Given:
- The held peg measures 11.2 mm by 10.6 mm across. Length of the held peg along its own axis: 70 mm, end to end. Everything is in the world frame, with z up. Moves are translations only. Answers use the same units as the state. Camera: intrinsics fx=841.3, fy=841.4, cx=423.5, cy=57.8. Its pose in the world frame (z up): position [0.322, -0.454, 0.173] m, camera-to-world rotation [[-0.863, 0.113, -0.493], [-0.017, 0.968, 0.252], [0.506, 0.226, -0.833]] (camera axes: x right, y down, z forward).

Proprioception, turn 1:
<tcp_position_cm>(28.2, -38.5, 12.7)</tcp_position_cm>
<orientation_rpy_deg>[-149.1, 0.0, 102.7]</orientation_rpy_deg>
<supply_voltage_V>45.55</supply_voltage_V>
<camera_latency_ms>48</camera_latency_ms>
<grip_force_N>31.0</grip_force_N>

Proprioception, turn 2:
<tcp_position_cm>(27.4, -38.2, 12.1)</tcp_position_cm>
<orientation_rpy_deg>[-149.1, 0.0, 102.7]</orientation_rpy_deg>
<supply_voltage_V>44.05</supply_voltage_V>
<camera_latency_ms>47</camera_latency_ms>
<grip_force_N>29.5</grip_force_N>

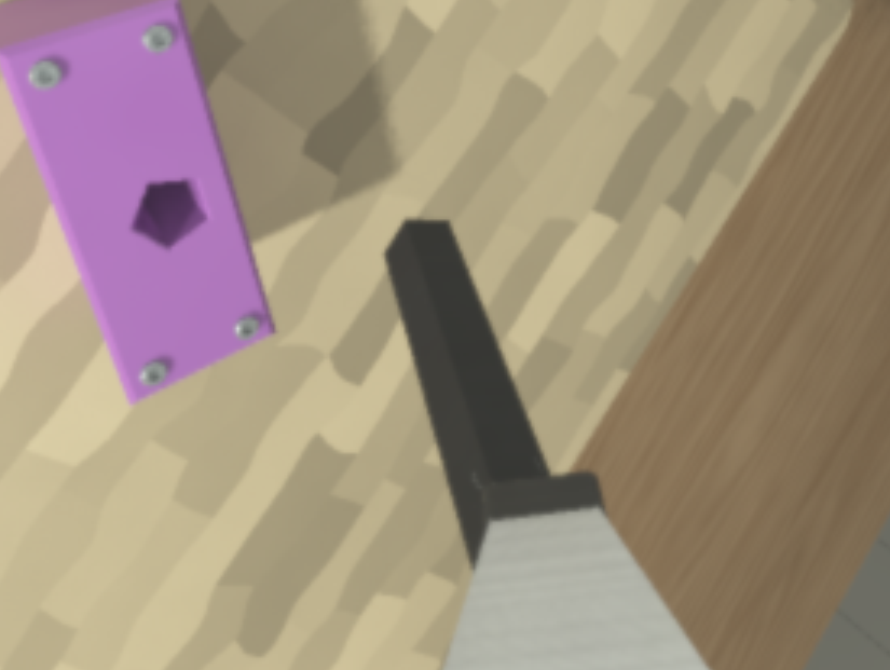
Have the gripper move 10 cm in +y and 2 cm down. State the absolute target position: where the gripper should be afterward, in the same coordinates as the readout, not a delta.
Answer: (27.4, -28.2, 10.1)

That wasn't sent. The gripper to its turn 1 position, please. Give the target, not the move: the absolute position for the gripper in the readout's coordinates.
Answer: (28.2, -38.5, 12.7)

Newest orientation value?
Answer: [-149.1, 0.0, 102.7]
